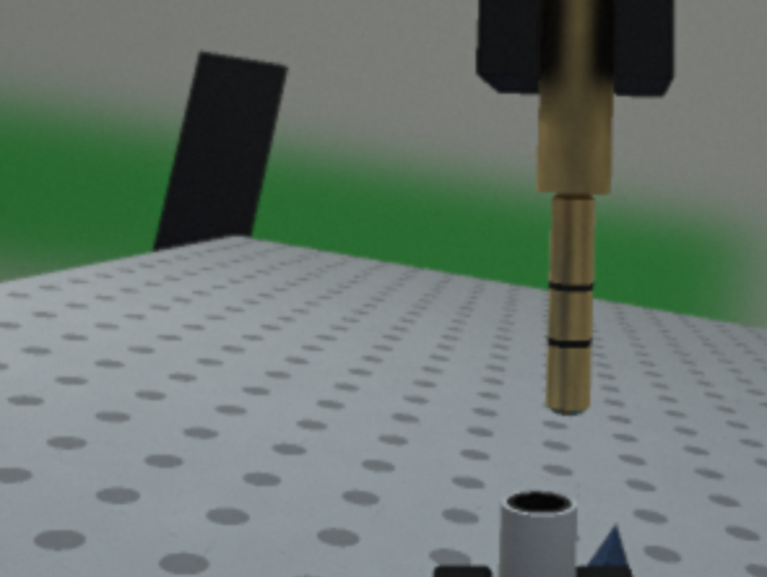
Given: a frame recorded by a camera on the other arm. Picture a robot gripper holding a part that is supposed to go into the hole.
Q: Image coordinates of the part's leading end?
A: (567, 411)
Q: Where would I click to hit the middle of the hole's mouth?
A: (539, 502)
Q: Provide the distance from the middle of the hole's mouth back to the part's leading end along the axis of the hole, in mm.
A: 11.4 mm
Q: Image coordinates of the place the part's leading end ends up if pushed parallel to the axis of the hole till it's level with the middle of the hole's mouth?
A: (565, 499)
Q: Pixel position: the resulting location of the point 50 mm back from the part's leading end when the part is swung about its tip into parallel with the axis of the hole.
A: (575, 56)
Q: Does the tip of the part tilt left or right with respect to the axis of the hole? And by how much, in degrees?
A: 0°
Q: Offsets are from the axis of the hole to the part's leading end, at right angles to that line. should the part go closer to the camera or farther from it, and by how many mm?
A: closer to the camera, 1.7 mm
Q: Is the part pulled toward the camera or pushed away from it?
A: pushed
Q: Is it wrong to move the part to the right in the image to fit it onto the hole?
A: Yes
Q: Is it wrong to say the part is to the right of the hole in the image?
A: No
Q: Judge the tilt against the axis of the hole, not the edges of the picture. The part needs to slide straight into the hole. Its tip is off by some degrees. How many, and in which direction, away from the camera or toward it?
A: 2 degrees, away from the camera.
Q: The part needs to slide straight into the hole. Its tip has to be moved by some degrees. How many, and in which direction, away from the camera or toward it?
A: 2 degrees, toward the camera.
